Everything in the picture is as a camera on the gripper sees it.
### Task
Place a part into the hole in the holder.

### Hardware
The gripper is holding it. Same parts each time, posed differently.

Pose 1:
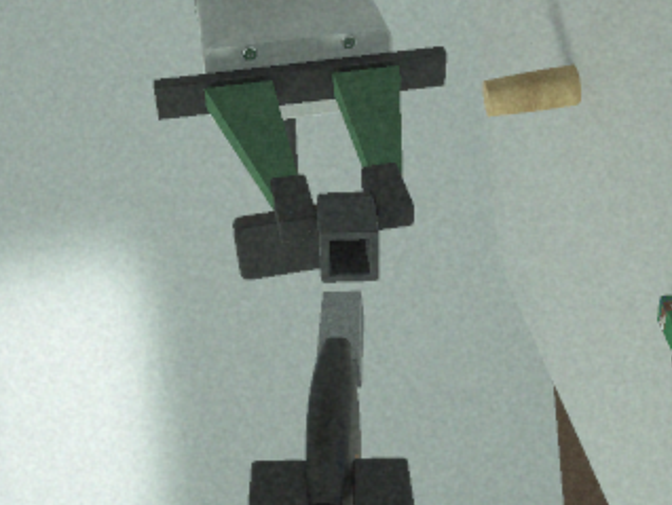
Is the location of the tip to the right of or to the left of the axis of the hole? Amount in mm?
Left, 2.6 mm
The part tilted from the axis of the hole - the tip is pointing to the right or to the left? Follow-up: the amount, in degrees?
Right, 6 degrees
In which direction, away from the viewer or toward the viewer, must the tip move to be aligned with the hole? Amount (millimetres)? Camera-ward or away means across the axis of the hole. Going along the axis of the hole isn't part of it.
Away, 0.8 mm
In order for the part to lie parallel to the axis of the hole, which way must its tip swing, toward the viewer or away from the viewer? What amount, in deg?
Away, 10 degrees
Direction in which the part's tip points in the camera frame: [0.10, -0.62, 0.78]

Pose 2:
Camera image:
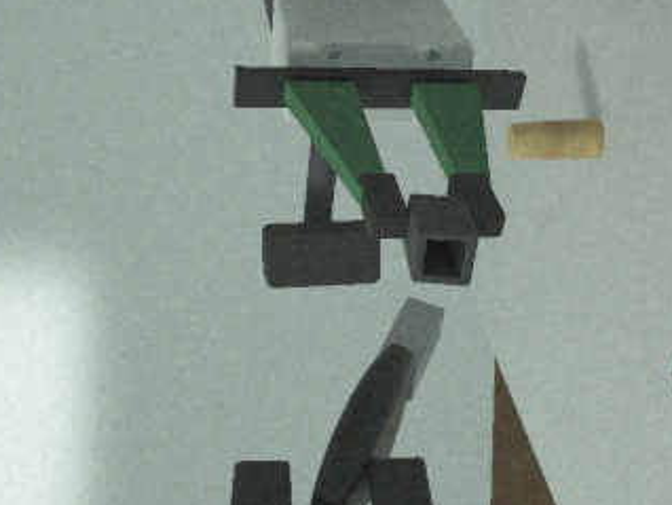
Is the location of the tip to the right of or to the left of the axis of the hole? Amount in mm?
Left, 8.2 mm
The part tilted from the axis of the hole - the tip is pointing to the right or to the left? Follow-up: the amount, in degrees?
Right, 27 degrees
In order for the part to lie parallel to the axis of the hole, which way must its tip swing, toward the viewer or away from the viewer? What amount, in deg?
Away, 6 degrees
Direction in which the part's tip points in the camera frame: [0.43, -0.57, 0.70]

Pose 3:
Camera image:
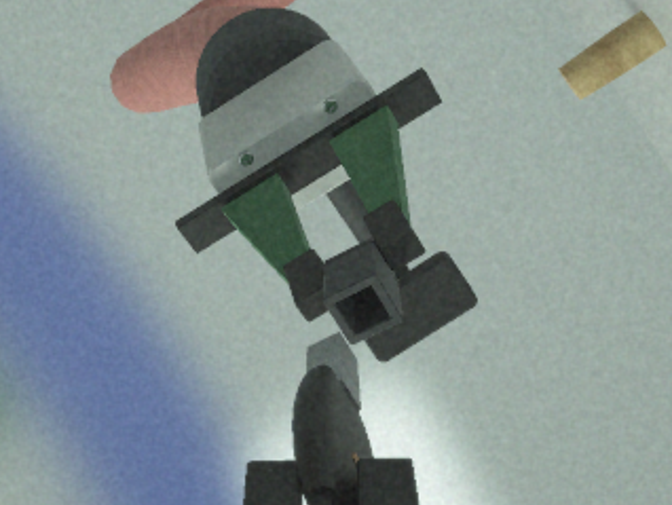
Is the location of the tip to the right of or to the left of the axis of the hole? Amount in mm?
Left, 7.8 mm
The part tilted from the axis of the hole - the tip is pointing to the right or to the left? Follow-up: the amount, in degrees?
Left, 1 degree
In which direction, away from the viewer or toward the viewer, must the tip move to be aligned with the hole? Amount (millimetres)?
Toward, 5.7 mm
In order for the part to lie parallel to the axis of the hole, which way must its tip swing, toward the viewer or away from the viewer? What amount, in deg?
0 degrees
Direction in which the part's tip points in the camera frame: [0.03, -0.37, 0.93]

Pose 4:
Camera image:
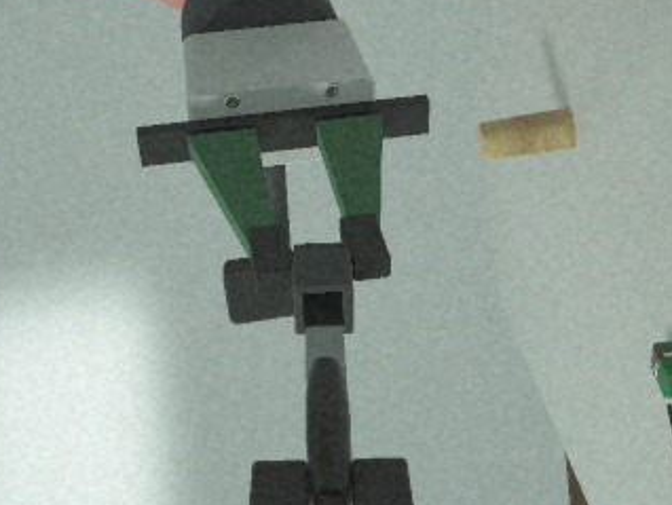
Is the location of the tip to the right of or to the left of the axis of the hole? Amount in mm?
0.0 mm
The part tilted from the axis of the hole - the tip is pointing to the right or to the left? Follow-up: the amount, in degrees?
0 degrees
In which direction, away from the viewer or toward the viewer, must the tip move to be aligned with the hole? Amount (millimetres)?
0.0 mm
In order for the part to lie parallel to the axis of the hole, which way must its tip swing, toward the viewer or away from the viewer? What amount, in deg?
0 degrees
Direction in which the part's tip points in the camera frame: [0.02, -0.42, 0.91]

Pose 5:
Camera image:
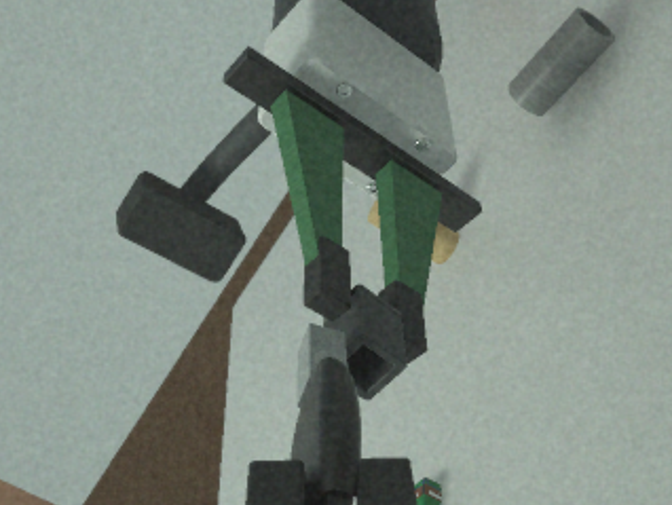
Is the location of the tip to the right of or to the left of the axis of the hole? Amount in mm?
Left, 10.6 mm
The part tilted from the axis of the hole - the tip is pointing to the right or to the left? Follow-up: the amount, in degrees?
Left, 1 degree
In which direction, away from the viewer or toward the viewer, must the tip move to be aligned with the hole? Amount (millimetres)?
Away, 9.4 mm
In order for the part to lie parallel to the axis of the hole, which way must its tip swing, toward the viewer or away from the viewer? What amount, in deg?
Toward, 3 degrees
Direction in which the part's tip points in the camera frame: [0.02, -0.42, 0.91]

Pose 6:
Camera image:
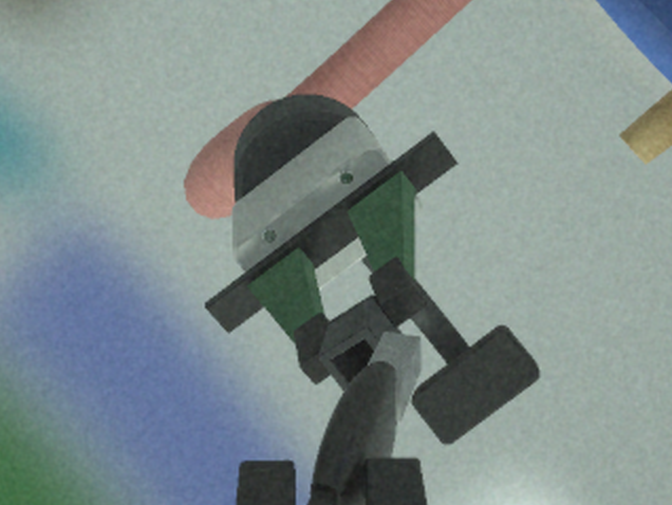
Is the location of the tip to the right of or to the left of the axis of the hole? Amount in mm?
Right, 9.8 mm
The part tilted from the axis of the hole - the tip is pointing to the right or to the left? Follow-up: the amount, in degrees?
Right, 11 degrees
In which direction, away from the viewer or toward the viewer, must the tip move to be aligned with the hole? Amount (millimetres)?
Away, 8.0 mm
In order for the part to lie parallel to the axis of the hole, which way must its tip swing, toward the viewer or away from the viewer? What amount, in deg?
Away, 11 degrees
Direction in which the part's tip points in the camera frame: [0.35, -0.39, 0.85]

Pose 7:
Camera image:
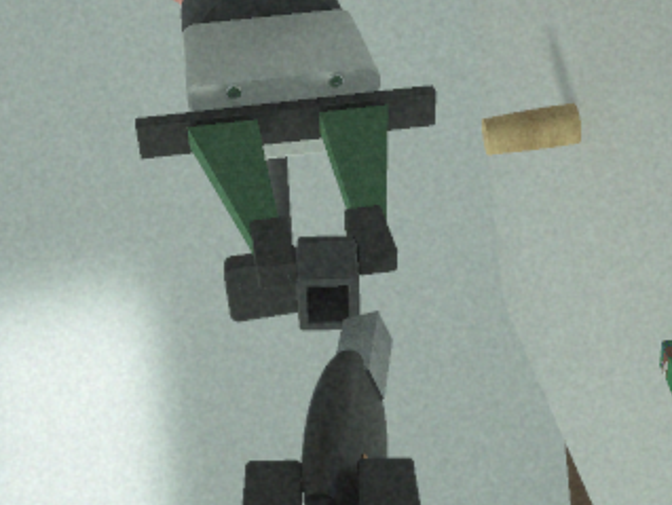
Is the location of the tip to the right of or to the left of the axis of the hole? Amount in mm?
Right, 9.1 mm
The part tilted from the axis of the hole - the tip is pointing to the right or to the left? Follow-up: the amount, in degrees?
Right, 10 degrees
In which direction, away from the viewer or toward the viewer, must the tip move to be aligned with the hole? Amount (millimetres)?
Toward, 1.8 mm
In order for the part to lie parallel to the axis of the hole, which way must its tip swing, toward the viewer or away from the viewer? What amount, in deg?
Away, 4 degrees
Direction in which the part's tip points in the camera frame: [0.19, -0.49, 0.85]

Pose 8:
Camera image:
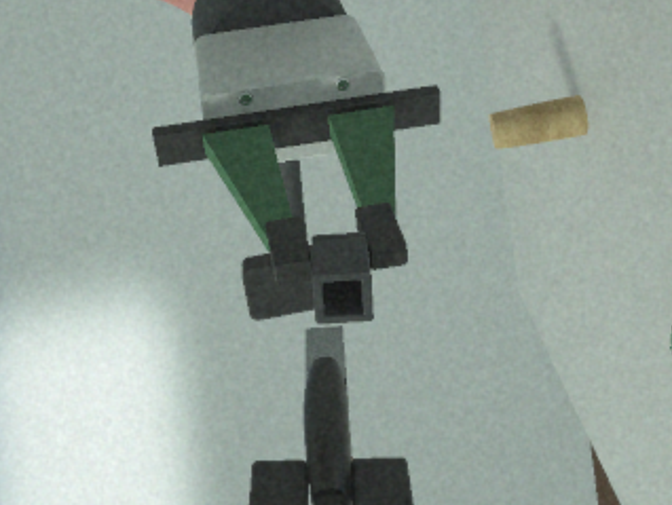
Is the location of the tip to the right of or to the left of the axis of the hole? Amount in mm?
Left, 5.1 mm
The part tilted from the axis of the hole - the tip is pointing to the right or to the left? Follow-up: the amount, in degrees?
0 degrees
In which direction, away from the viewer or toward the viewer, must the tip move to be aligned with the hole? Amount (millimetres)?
Toward, 0.2 mm
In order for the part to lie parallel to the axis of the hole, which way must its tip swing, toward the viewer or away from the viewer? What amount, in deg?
0 degrees
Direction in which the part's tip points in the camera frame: [0.02, -0.42, 0.91]
